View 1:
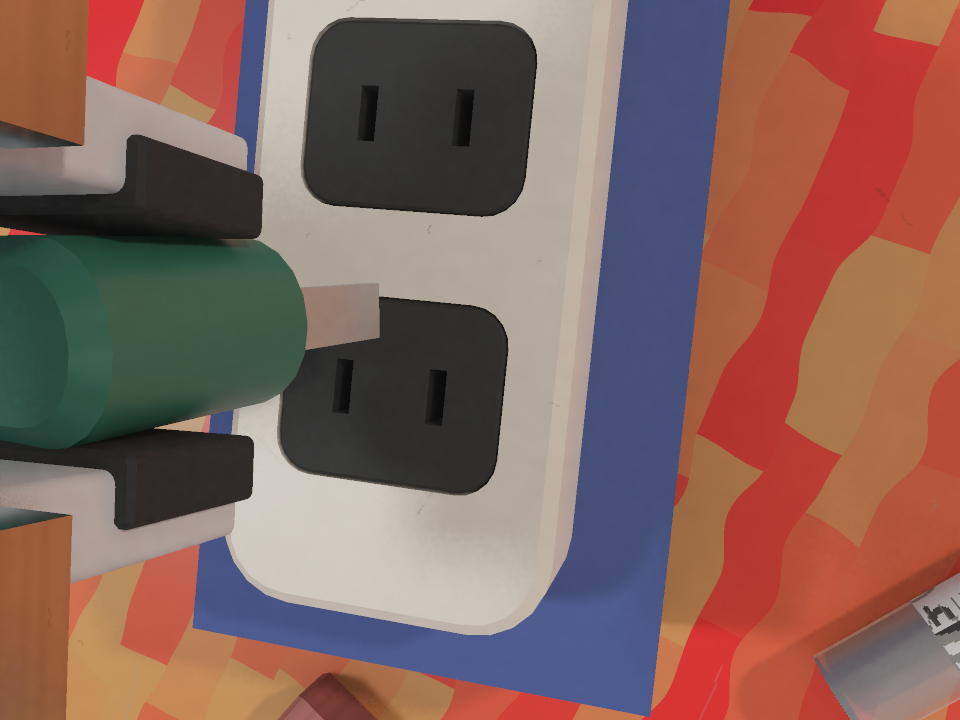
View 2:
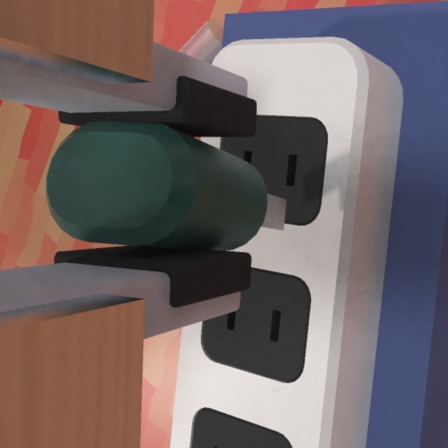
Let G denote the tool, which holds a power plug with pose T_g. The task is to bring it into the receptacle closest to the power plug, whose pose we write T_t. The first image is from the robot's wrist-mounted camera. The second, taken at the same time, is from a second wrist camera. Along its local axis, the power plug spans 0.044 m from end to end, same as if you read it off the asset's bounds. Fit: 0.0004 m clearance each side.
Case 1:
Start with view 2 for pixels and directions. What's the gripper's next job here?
Swing the power plug's tail end 6.2 deg down in the image and 13.5 deg away from the camera, pivoting on its leading end. Turn it 3.9 deg clockwise, as seen from its tail end. Shift the power plug 10.2 mm up in the image and 4.7 mm away from the camera. Then slide it straight in.
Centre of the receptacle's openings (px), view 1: [388, 391]
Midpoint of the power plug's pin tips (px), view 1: [330, 308]
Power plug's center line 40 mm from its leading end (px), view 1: [32, 339]
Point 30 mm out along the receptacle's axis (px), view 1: [287, 410]
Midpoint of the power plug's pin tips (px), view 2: [253, 213]
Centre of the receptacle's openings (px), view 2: [268, 168]
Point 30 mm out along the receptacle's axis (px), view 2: [164, 152]
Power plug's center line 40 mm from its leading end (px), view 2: [128, 183]
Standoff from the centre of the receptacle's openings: 9.8 mm
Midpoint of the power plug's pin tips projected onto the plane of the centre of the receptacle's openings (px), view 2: [281, 213]
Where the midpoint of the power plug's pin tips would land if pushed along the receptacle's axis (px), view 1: [360, 310]
